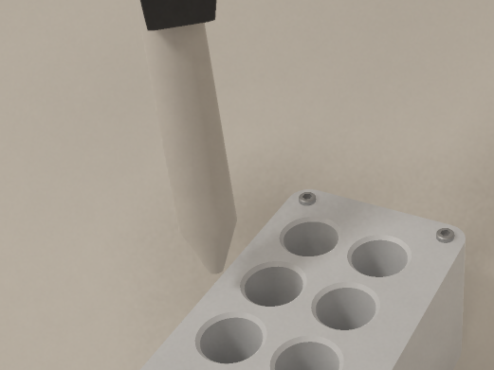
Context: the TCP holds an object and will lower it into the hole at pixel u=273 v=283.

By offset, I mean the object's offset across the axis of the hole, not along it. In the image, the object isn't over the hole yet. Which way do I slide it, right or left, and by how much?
Right, 13.6 mm
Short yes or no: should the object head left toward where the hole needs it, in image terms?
No
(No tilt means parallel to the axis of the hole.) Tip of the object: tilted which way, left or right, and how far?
2° to the right
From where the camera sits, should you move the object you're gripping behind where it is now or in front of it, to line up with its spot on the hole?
Behind
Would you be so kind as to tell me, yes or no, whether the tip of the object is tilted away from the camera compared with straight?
No
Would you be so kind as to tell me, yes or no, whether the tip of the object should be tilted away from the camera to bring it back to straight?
Yes
